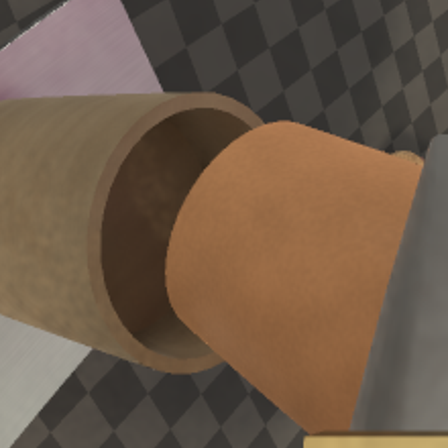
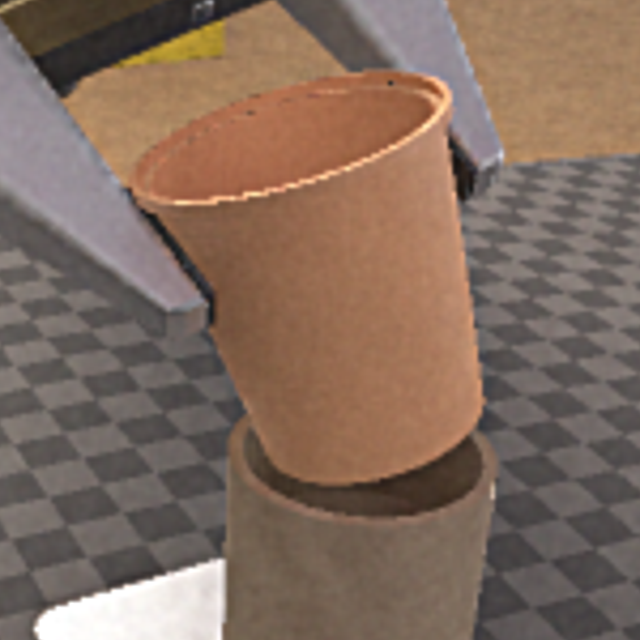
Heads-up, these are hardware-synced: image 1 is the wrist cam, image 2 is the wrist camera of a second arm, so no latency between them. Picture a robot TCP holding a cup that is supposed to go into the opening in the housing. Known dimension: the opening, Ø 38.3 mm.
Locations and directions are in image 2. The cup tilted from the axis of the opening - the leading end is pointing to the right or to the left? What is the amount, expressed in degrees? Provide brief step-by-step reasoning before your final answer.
Leading end at (373, 419)
30 mm back along its center line: (322, 244)
If it were straight, that would be at (388, 237)
The difference has a component of 65.6 px to the left
At about 7.02 px/mm, that's 65.6 / 7.02 = 9.3 mm
Its tail end leans asin(9.3 / 30) = 18° that way, so its leading end points to the right
Final answer: right, 18°
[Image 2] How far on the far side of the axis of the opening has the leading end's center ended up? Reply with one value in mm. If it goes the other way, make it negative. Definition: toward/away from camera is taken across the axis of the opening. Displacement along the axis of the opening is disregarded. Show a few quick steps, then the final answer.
Image 2: leading end at (373, 419), opening at (363, 451)
Image 1: leading end at (254, 231), opening at (202, 234)
Let g be the gap along the axis, d the offset away from image 2's camera, and s the offset to the right in image 2
s ≈ 1.2 mm
In image 2 it looks 5.1 mm out along the axis: 0.86 g + 0.5 d = 5.1
In image 1 it looks 7.6 mm out along the axis: 0.68 g - 0.72 d - 0.13 s = 7.6
Solving: g = 7.9 mm, d = -3.3 mm
Final answer: -3.3
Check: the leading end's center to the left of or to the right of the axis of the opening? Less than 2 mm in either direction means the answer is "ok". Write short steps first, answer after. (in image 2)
Leading end at (373, 419), opening at (363, 451)
Gap along the axis ≈ 7.8 mm
Pushed straight in, it lands at (369, 463)
Its miss has a component of 7.4 px to the right
Scale that way ≈ 6.37 px/mm
Offset = 7.4 / 6.37 = 1.2 mm
Final answer: ok
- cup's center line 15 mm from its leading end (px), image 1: (329, 274)
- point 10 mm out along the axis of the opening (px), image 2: (368, 396)
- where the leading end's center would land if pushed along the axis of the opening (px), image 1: (218, 225)
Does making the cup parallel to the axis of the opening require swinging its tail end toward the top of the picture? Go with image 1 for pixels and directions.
yes
